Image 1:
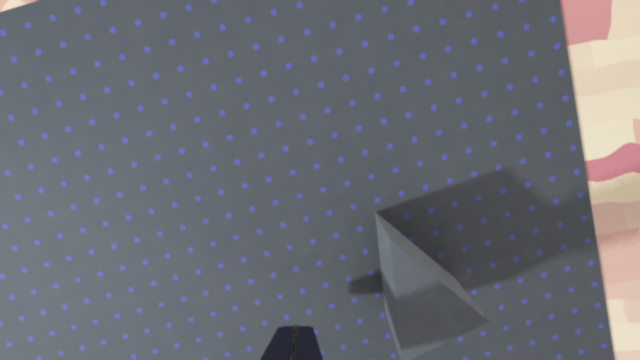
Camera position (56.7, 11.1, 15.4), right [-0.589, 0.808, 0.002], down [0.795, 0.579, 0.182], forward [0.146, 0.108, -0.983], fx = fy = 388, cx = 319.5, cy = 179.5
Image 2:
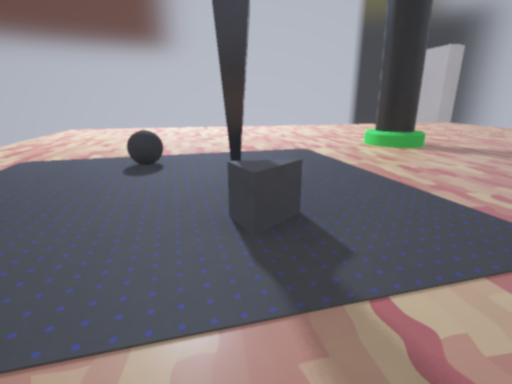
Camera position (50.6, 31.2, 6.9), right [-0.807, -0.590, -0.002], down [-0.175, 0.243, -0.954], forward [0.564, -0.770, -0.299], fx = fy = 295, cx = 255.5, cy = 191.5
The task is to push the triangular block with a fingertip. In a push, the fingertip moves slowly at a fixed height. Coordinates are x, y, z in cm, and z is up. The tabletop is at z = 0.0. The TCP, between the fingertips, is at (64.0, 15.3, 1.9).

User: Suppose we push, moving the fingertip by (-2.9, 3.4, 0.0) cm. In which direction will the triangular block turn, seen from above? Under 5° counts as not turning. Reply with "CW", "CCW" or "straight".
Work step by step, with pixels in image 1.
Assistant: The push goes from (296, 331) to (412, 323).
In image 1, it goes mostly right.
The center of mass is at (415, 286).
The push's line passes below the center of mass.
Pushing right, below the center of mass, turns it counterclockwise.
Answer: CCW

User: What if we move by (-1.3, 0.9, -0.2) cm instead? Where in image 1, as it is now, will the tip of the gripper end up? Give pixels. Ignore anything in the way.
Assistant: (334, 316)
